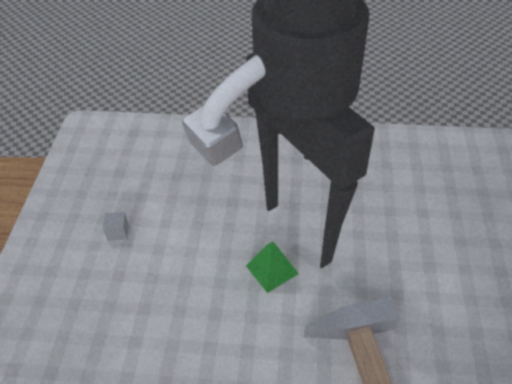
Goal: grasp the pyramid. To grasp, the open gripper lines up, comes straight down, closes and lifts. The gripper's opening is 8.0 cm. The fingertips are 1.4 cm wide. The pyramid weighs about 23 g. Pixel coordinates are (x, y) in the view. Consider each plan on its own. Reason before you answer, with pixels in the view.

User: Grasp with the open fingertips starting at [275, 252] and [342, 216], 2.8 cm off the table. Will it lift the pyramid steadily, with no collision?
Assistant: Way in: a finger hits the pyramid at [275, 244].
Answer: No

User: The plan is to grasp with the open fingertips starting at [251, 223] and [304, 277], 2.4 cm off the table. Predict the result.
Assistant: Way in: clear.
The fingers overlap it by 1.8 cm from their tips.
Width at the pads: 2.0 cm
Once gripped, the pads press on it about 20° from head-on.
Weight: about 23 g
Center of mass: [272, 262], 0.6 cm horizontally from the middle of where it's gripped
The pads can hold that.
Answer: It's held firmly, and lifts cleanly.

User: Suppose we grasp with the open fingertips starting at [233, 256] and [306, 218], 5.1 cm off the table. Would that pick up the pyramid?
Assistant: Way in: clear.
Between the pads: nothing. They close 0.8 cm short of it.
Answer: No.

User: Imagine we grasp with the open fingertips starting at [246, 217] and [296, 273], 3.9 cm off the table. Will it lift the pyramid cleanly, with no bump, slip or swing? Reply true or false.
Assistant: Way in: clear.
The fingers overlap it by 0.3 cm from their tips.
Width at the pads: 0.8 cm
Once gripped, the pads press on it about 20° from head-on.
Weight: about 23 g
Center of mass: [272, 262], 0.0 cm horizontally from the middle of where it's gripped
The pads can hold that.
Answer: true

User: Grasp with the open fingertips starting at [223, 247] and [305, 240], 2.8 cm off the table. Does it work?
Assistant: Way in: clear.
The fingers overlap it by 1.3 cm from their tips.
They only catch its edge, so the first finger pushes it aside.
Answer: No.

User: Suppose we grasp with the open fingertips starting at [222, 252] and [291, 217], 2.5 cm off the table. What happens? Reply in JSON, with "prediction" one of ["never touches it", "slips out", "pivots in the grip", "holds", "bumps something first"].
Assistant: Way in: clear.
Between the pads: nothing. They close 1.2 cm to the side of it.
Answer: {"prediction": "never touches it"}
